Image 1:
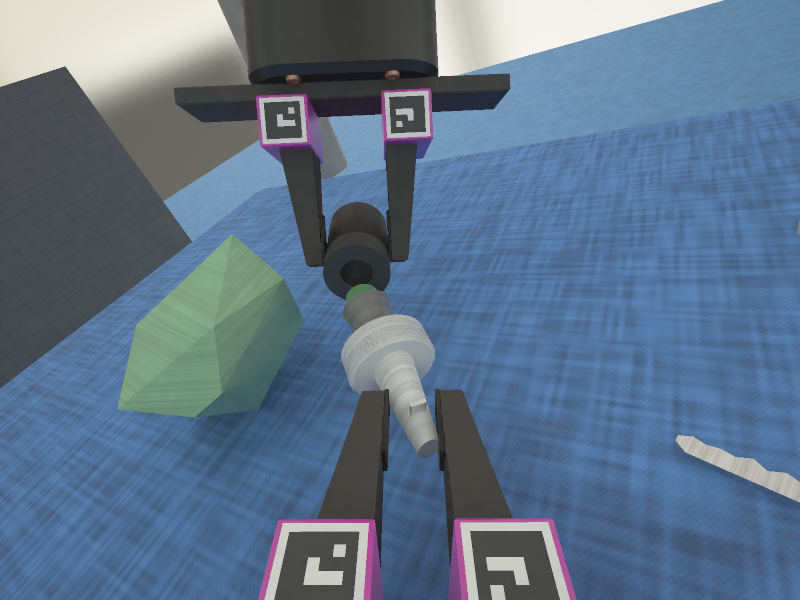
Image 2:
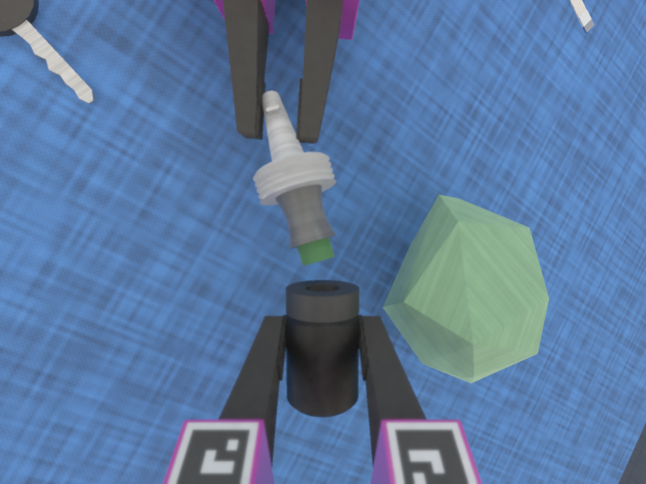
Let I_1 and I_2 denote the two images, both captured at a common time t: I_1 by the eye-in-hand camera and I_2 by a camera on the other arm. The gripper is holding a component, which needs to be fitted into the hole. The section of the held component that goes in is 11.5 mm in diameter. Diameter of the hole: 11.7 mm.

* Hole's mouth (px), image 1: (357,274)
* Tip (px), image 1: (361,295)
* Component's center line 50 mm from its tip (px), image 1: (414,414)
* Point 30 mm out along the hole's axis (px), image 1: (355,327)
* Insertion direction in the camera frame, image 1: [-0.07, -0.58, 0.81]
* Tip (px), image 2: (318,261)
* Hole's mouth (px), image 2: (322,287)
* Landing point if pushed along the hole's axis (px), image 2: (318,284)
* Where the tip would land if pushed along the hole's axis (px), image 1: (361,282)
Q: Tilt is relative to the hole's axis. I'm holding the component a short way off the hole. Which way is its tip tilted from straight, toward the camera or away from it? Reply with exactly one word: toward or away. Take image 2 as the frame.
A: toward
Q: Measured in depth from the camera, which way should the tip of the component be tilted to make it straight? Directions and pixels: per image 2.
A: Away from the camera
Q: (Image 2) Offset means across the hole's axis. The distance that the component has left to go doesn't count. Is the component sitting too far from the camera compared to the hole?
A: Yes
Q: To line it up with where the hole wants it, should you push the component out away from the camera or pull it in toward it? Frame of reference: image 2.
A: Pull in
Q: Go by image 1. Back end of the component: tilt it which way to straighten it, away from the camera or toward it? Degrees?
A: Toward the camera, 6°
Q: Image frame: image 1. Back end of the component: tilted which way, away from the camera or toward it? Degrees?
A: Away from the camera, 6°
